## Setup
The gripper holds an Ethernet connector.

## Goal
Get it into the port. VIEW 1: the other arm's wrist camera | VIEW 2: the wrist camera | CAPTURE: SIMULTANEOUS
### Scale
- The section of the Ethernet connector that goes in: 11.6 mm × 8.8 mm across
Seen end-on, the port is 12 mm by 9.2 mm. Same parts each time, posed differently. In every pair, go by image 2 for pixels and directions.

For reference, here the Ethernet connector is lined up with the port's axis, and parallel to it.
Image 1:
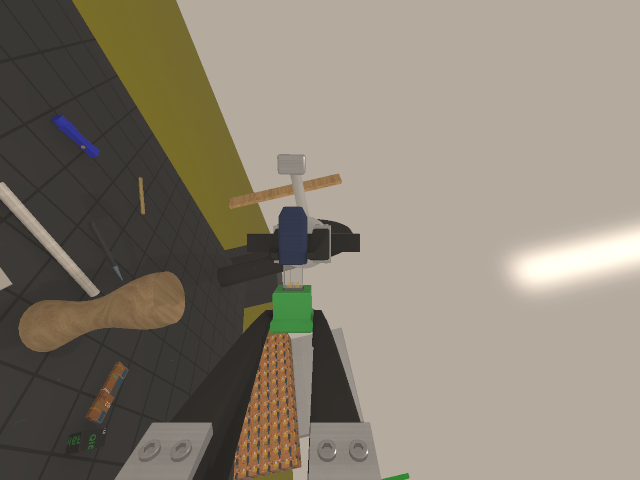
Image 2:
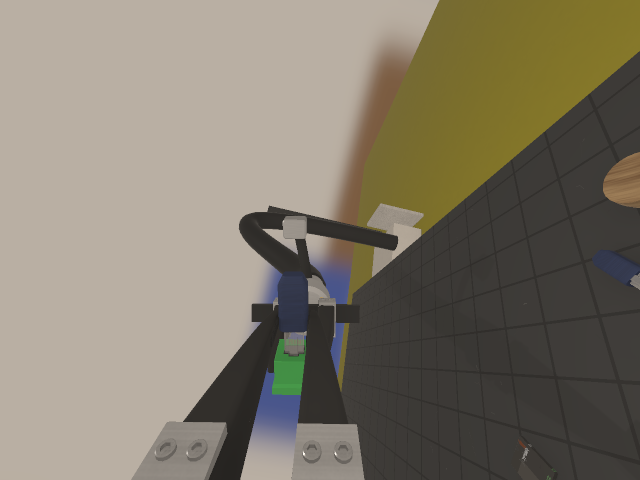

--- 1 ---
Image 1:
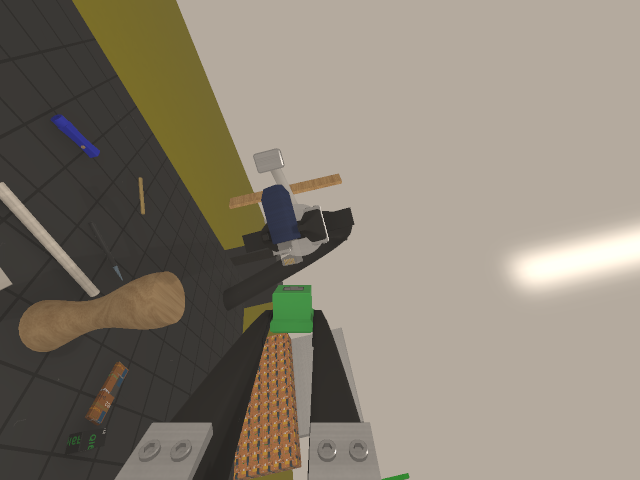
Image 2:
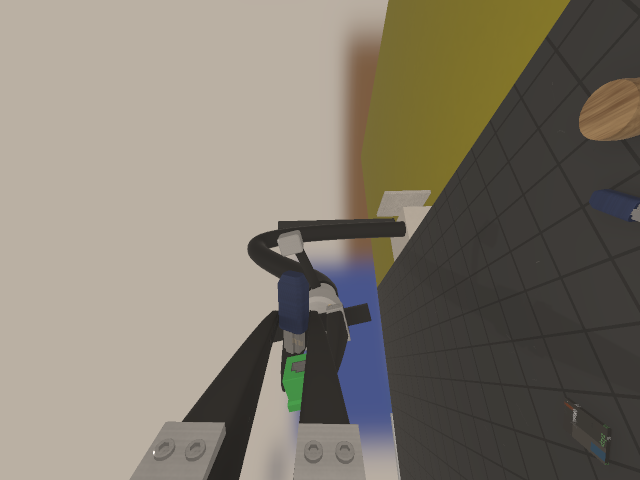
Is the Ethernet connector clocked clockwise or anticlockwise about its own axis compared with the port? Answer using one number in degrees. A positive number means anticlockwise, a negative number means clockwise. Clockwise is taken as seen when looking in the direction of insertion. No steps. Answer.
-28

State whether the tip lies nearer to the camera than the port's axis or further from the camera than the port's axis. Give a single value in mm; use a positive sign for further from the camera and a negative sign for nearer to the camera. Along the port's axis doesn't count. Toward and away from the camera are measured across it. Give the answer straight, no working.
-3.1

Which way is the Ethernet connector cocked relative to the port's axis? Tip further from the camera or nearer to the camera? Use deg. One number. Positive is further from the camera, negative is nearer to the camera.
5

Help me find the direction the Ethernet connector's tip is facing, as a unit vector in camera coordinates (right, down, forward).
[-0.01, 0.97, 0.25]

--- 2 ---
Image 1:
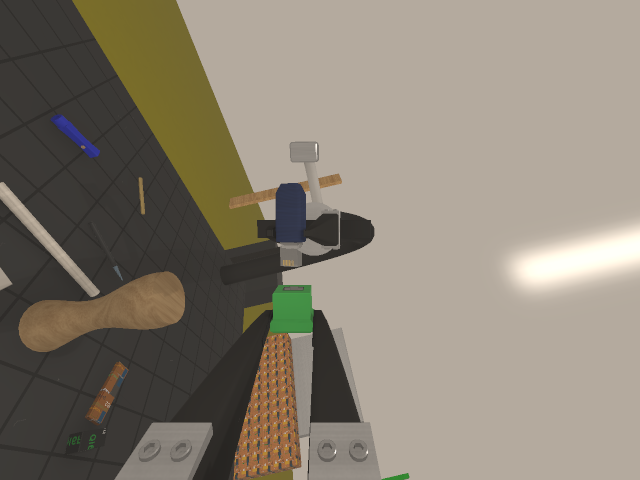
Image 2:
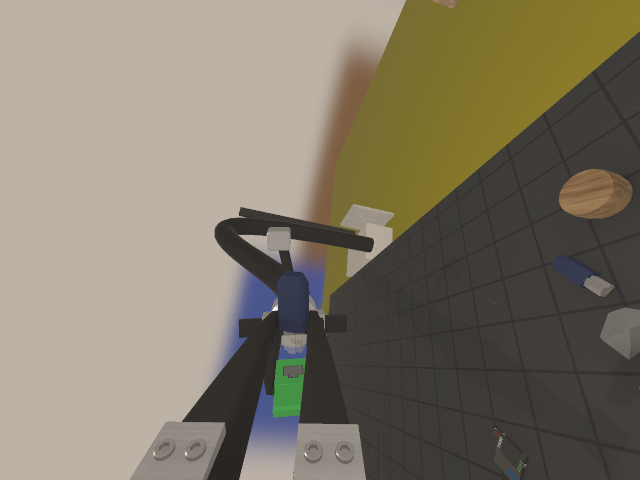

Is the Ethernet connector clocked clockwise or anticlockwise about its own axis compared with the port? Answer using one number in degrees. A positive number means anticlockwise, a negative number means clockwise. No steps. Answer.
-21

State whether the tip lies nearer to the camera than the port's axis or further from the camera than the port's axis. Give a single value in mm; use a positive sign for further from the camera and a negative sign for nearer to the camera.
2.0

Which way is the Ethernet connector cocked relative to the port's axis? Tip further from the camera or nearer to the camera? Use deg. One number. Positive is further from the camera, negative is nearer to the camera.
0

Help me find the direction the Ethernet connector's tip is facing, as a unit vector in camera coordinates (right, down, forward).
[-0.01, 0.97, 0.25]

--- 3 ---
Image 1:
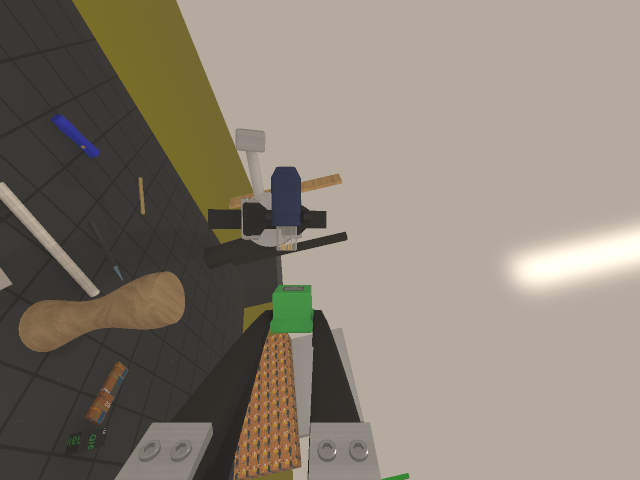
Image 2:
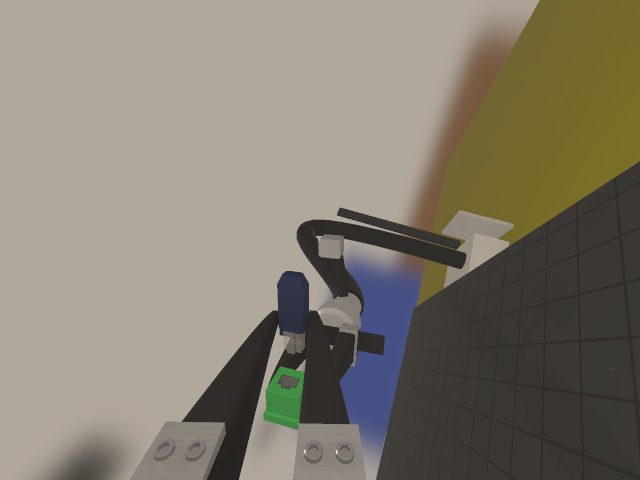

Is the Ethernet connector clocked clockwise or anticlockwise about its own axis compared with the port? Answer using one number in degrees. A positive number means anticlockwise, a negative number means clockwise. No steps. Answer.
-2

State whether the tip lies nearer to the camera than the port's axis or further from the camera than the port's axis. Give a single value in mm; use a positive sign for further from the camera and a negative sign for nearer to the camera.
0.1

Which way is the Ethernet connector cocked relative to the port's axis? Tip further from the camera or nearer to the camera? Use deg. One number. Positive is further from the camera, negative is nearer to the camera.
0

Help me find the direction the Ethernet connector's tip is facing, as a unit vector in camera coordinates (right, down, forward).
[-0.01, 0.97, 0.25]

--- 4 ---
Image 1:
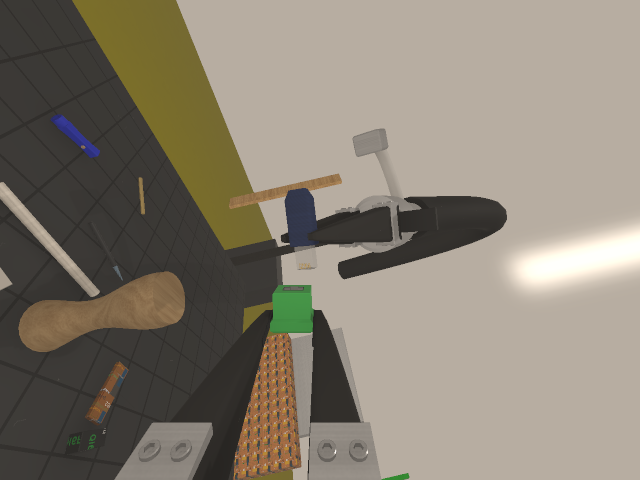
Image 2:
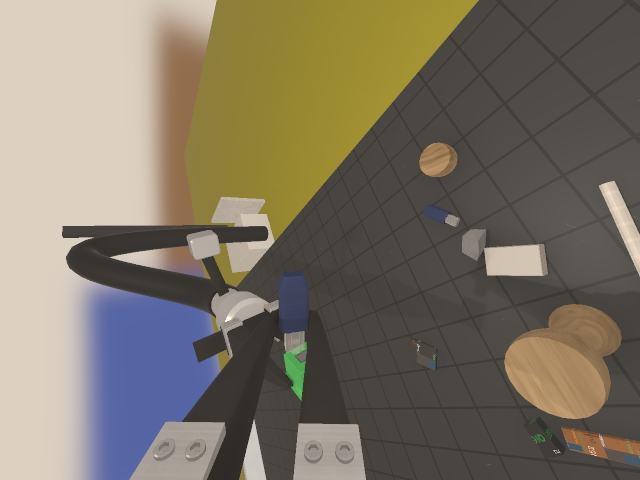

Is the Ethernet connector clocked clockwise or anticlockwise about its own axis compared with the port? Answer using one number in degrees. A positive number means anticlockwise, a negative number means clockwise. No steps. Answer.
-21

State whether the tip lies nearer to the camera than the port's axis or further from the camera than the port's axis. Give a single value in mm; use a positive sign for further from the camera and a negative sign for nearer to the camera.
-6.2

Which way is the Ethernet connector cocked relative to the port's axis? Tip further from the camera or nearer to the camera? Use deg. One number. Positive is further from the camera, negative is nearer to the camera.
-3

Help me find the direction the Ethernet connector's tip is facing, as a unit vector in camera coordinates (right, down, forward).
[-0.01, 0.97, 0.25]

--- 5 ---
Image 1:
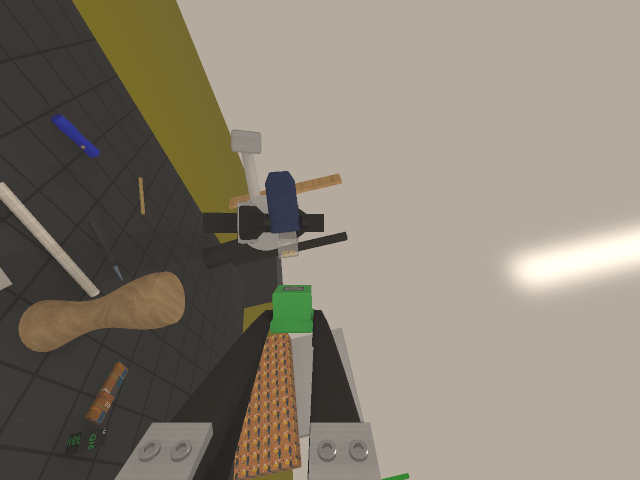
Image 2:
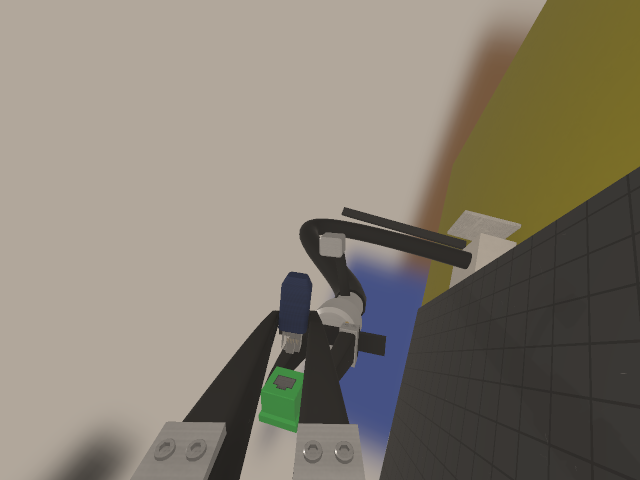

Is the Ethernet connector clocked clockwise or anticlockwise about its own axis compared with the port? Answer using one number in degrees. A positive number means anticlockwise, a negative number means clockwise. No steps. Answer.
11

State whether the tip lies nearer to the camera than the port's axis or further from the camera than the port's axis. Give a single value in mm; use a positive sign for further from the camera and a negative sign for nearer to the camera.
4.7

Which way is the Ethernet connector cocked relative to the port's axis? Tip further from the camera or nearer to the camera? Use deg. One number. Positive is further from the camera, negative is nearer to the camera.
3

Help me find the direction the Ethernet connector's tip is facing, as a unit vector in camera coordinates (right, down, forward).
[-0.11, 0.95, 0.28]
